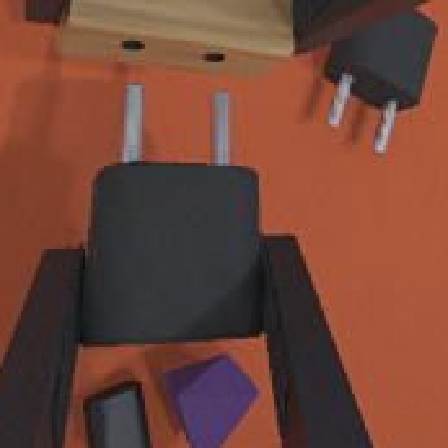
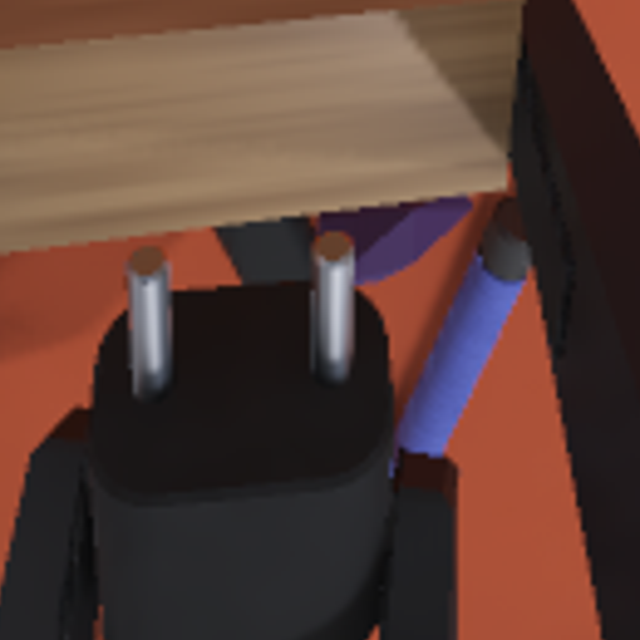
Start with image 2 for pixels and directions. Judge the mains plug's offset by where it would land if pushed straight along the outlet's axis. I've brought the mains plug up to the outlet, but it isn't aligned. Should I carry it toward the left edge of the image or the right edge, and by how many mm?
The left edge, 0.8 mm

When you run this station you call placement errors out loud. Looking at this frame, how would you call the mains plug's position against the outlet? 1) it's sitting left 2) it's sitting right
2

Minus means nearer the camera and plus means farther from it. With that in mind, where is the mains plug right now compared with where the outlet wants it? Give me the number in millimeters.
-1.9 mm
